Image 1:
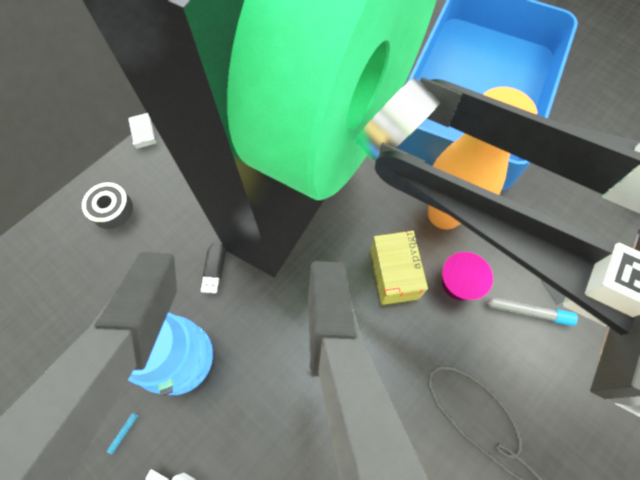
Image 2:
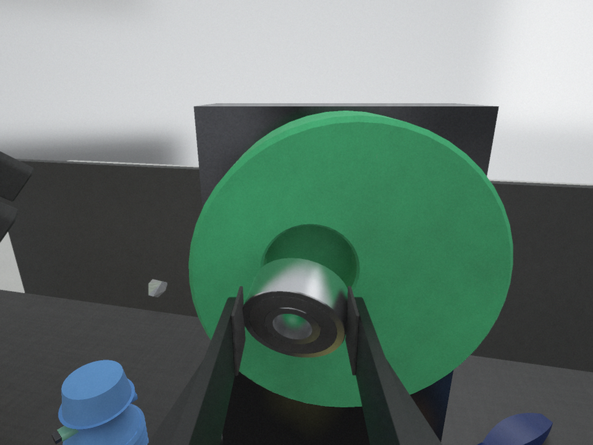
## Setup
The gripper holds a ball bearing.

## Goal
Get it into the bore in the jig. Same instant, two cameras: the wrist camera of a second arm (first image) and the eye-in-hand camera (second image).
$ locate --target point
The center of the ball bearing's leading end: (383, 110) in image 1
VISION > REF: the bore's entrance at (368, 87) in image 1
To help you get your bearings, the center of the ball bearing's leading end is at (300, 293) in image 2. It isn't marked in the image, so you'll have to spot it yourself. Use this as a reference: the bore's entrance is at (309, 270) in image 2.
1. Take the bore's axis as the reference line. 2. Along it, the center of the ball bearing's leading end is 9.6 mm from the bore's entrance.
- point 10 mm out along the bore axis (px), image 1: (389, 97)
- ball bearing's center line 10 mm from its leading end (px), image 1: (400, 127)
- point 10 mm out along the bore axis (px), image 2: (310, 283)
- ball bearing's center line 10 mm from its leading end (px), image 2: (295, 315)
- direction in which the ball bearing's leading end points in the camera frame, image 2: [0.20, -0.61, 0.77]
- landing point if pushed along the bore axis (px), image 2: (300, 281)
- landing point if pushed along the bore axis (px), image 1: (363, 101)
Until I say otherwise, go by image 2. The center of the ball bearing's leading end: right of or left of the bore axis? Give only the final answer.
left
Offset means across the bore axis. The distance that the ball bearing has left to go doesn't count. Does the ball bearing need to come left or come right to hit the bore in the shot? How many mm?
Right, 4 mm
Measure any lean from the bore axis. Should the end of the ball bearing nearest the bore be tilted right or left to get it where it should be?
left
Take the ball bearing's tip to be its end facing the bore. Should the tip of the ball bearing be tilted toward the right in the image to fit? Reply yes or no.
no
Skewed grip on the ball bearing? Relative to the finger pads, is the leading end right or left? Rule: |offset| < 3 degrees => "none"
right
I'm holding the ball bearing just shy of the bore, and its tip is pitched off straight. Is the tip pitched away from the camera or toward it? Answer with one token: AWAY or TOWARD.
TOWARD
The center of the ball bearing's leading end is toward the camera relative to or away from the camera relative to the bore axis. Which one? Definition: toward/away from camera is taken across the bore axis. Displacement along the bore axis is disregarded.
away
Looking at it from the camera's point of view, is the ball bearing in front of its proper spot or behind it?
behind
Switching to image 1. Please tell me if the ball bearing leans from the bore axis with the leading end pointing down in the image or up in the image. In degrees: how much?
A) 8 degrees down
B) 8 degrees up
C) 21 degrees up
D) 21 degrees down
C
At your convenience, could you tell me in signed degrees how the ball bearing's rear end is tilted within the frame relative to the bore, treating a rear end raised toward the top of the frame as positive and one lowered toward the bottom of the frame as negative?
-21°
